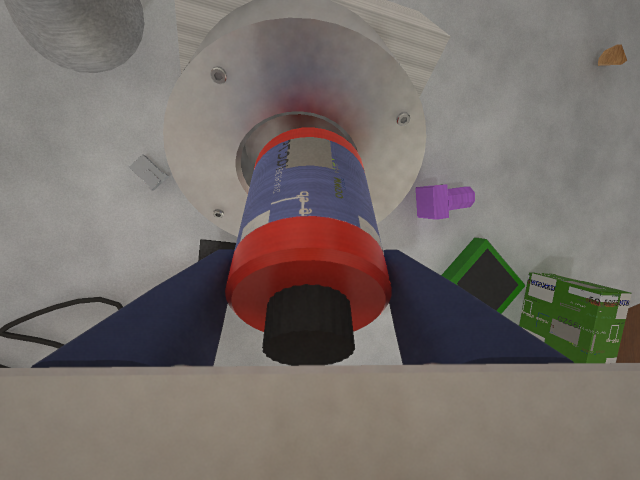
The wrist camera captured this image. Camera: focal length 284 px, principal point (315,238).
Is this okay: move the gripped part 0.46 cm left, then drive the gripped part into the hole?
No. Swing the gripped part's tail end 3° right and 2° away from the camera, pivoting on its leading end. Then make that move, and push it straight in.
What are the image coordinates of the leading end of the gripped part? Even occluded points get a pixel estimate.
(309,177)
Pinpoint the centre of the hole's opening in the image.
(298,171)
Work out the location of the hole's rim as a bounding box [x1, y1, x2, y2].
[240, 117, 354, 212]
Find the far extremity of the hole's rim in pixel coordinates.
(301,212)
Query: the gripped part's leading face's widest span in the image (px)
99 px
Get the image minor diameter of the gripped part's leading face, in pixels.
83 px
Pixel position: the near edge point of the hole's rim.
(294,116)
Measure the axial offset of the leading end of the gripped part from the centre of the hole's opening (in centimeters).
0.52 cm
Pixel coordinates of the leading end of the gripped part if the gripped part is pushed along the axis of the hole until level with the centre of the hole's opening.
(308,170)
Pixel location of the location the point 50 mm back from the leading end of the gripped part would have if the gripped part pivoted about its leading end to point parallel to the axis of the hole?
(317,276)
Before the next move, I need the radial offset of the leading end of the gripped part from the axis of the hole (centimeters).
0.46 cm
